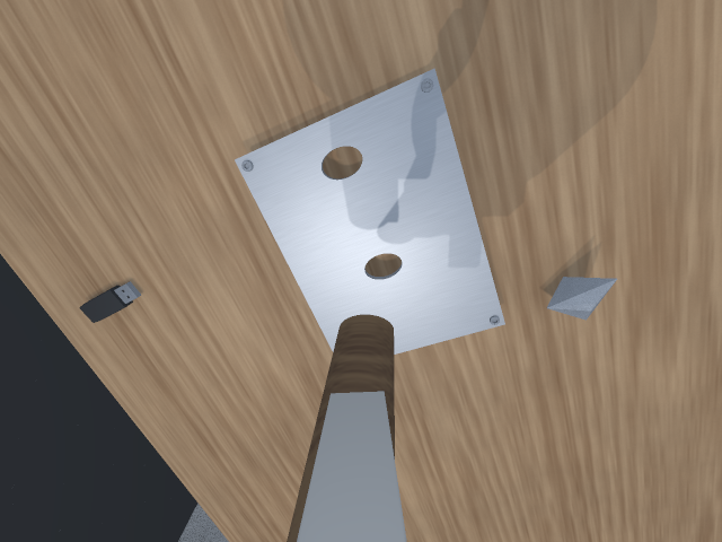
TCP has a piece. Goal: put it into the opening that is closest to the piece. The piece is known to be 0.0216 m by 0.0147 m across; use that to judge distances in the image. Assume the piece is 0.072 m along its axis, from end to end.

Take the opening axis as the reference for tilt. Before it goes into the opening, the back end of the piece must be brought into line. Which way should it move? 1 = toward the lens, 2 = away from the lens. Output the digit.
1
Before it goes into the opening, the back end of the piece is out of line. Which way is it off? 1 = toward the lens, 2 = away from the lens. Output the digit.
2
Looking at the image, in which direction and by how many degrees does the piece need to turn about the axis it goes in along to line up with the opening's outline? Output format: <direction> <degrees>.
counterclockwise 19
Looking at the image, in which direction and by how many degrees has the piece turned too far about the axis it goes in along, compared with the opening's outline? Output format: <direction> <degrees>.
clockwise 19
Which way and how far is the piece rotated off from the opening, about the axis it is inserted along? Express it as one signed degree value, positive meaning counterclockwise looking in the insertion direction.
-19°
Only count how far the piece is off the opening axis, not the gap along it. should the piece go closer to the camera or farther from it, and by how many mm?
farther from the camera, 1.1 mm
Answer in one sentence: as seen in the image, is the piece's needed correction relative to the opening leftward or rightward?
Its needed correction is rightward.
